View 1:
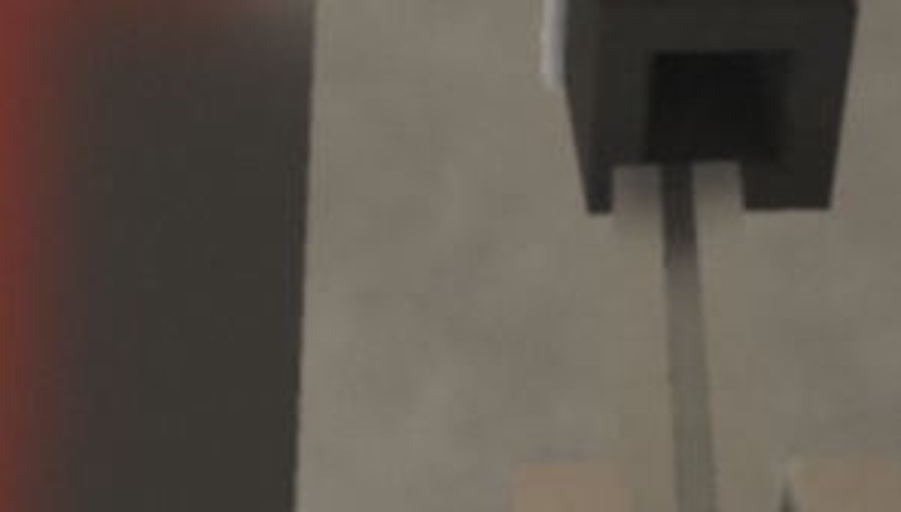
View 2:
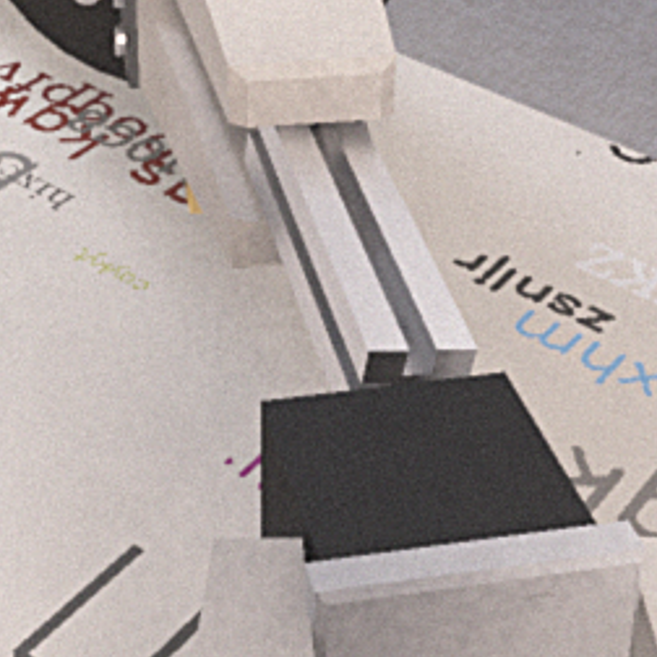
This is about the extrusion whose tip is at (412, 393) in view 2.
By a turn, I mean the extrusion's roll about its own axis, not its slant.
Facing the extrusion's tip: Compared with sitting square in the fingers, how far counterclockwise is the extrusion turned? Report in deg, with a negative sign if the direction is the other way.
-7

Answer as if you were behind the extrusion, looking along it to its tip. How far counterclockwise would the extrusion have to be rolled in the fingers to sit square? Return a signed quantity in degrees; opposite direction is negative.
-7

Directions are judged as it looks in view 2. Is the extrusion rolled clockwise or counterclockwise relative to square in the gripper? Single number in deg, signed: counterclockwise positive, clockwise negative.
-7

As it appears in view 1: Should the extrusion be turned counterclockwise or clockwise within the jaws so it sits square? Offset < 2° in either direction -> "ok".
Clockwise
